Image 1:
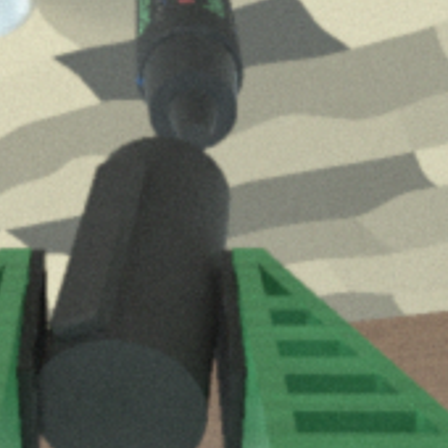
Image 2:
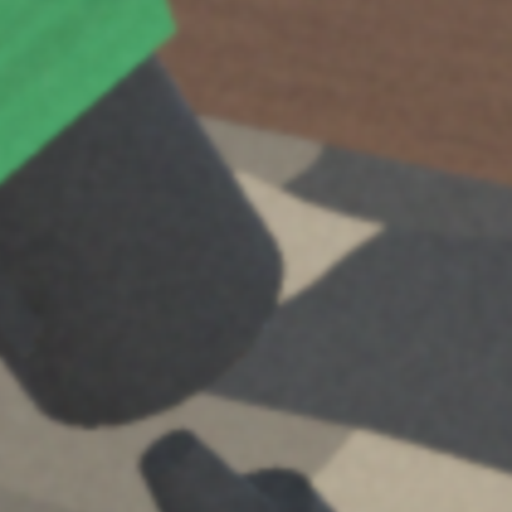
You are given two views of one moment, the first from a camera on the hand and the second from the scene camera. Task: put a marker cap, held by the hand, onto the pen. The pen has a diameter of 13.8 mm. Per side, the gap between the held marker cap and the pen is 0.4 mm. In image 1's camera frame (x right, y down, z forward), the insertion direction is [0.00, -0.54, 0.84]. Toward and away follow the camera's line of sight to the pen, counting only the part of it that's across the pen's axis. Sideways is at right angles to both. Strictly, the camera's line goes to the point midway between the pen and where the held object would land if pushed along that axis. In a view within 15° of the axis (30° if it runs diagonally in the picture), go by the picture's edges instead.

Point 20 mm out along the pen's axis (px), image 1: (203, 214)
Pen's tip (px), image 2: (166, 452)
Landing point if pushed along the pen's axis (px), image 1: (160, 159)
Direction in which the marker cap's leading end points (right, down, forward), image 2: [0.44, 0.70, 0.56]
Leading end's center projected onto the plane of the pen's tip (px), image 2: (240, 438)
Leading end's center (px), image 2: (155, 322)
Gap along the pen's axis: 0.0100 m
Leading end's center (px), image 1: (161, 196)
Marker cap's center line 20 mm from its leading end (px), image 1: (144, 283)
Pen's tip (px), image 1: (195, 137)
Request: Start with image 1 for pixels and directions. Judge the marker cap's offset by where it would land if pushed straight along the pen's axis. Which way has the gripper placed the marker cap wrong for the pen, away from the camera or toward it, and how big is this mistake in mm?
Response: Away from the camera, 2.9 mm.
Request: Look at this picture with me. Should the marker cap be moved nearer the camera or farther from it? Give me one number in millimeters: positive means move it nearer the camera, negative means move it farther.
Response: +2.9 mm
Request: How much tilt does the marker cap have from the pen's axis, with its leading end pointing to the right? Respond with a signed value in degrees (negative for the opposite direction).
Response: +7
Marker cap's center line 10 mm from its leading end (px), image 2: (75, 207)
